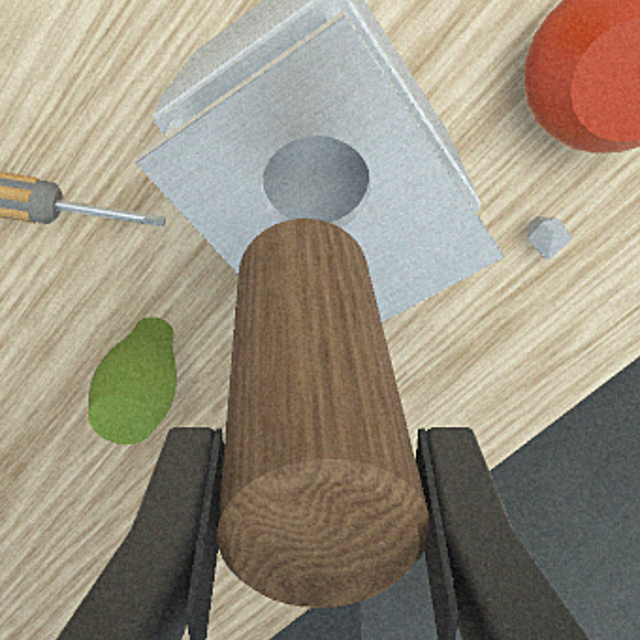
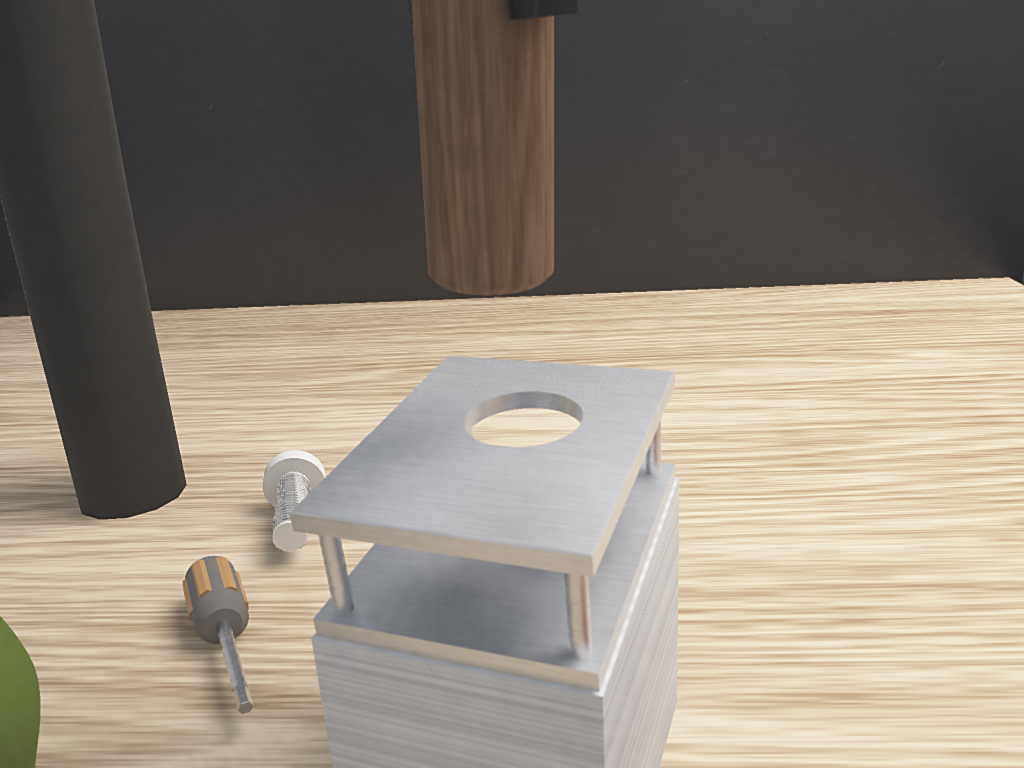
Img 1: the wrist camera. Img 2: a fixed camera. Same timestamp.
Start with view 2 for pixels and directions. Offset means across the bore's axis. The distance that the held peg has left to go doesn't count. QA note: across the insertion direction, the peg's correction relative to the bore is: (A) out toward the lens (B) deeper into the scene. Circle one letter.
A

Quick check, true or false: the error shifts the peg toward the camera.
False

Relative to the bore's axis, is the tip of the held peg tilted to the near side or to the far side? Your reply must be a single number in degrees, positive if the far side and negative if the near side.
-0.3

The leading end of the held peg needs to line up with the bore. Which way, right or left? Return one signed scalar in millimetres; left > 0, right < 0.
-5.0

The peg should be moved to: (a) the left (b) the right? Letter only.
b

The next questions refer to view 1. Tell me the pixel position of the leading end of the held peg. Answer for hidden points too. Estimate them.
[303, 271]

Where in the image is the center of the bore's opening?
[316, 186]

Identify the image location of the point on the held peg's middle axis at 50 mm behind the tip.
[314, 419]

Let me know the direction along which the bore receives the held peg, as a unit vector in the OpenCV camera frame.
[-0.01, -0.51, 0.86]

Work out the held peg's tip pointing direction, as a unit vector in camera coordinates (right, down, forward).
[-0.04, -0.46, 0.89]

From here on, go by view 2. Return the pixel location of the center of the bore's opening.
[523, 417]

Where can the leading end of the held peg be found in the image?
[491, 277]

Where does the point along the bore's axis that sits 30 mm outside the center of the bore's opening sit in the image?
[514, 311]

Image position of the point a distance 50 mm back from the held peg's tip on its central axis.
[484, 64]

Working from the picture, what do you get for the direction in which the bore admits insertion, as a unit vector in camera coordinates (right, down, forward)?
[0.08, 0.90, 0.42]

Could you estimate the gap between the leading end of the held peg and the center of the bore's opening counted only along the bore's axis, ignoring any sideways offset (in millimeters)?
38.8 mm

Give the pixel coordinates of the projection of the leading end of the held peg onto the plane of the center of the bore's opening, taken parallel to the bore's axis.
[504, 416]

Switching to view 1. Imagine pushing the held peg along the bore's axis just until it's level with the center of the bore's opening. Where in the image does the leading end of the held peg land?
[301, 196]
